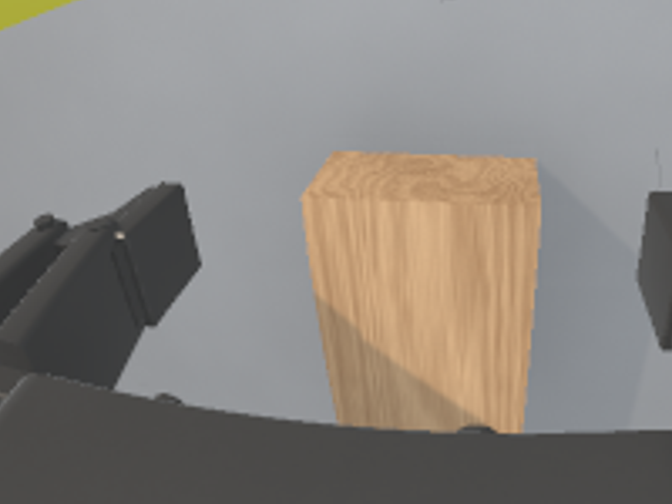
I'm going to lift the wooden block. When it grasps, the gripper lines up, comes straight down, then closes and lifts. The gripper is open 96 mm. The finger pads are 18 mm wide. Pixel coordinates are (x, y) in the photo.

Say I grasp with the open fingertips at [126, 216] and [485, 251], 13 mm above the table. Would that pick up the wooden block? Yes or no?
No
